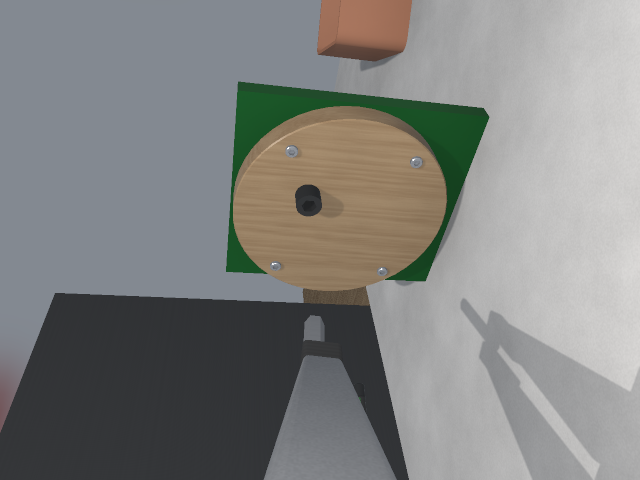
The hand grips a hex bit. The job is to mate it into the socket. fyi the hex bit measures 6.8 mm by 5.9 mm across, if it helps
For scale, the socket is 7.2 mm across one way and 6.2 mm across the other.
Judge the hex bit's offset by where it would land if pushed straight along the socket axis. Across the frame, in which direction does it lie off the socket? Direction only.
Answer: left
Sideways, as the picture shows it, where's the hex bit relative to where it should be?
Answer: Too far left
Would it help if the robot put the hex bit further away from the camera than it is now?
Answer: Yes
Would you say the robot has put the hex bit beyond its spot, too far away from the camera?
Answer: No
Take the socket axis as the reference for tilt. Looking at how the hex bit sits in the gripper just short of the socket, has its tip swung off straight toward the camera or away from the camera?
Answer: Its tip has swung 22° away from the camera.
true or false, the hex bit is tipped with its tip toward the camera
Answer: false
